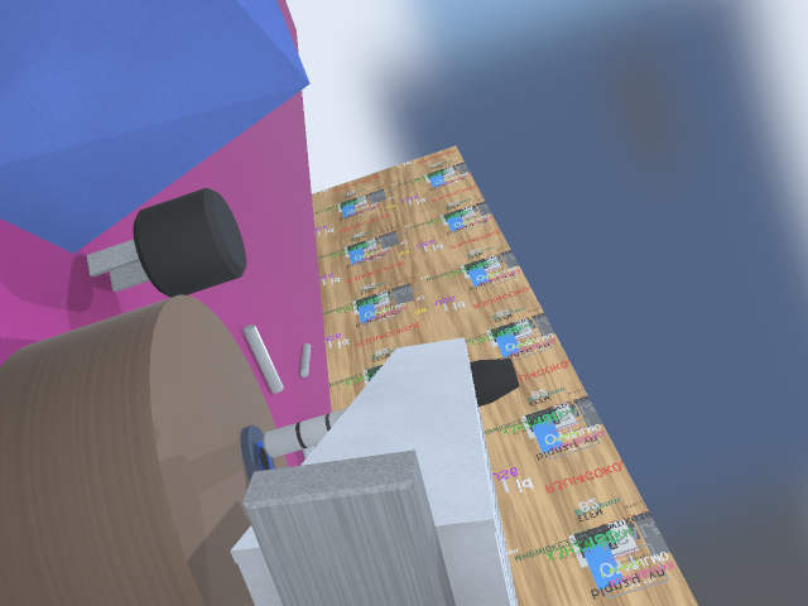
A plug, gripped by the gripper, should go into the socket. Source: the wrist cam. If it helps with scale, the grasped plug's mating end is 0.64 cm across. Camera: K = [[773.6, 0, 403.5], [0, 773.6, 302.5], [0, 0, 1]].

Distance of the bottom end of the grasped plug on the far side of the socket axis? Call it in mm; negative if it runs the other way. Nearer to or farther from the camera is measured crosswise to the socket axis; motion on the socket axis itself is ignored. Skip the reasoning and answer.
-3
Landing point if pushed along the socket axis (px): [258, 448]
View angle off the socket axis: 75°
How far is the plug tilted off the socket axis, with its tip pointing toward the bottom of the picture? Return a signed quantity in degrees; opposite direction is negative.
-1
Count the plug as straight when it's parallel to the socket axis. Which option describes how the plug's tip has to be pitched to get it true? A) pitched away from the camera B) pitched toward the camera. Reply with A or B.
B
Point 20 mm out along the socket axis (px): [342, 434]
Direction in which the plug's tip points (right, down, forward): [-0.94, 0.30, 0.16]
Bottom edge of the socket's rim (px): [268, 473]
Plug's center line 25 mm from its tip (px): [363, 417]
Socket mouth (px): [264, 459]
